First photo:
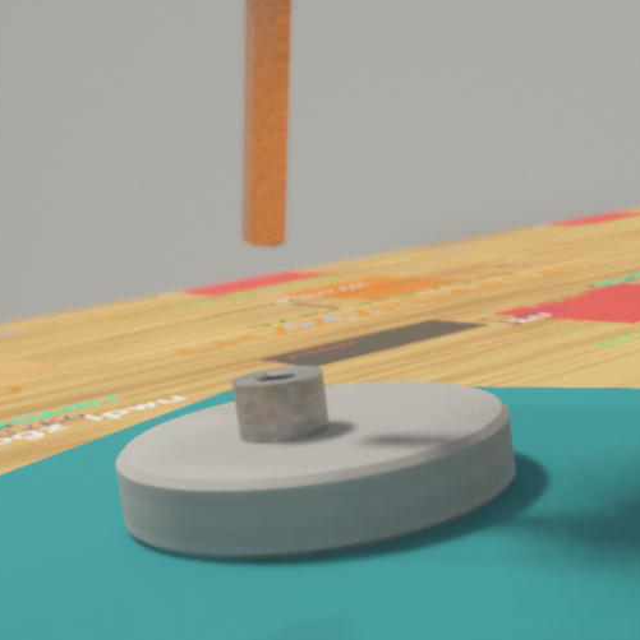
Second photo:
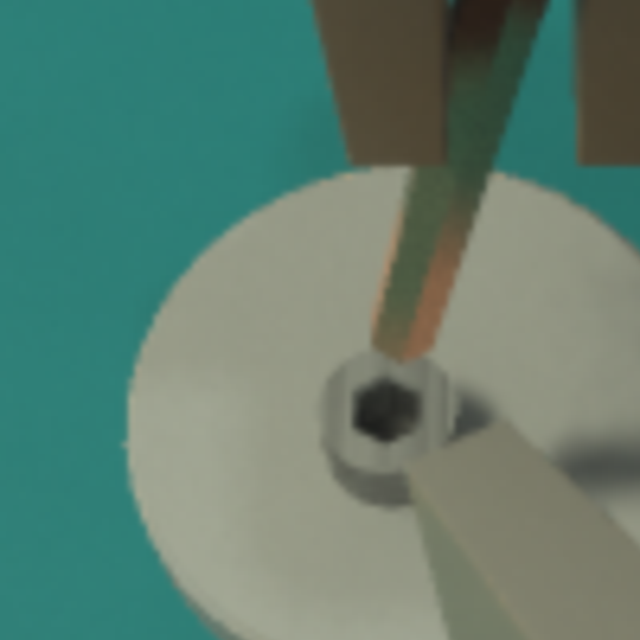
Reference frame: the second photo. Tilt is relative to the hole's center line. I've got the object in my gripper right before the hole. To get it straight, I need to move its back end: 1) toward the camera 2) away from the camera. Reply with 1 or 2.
2
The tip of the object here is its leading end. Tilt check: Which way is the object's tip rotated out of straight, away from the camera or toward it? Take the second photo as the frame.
The tip is rotated 2° away from the camera.
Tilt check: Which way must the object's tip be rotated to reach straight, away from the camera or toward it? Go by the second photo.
The tip must be rotated 2° toward the camera.
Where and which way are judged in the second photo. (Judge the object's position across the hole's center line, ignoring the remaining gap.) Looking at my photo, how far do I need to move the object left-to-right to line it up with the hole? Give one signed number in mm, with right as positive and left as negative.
-1.7 mm
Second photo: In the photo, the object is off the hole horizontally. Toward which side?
The right side
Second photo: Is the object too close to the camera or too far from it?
Too close
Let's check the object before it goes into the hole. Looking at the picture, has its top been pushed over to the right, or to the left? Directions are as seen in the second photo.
Right
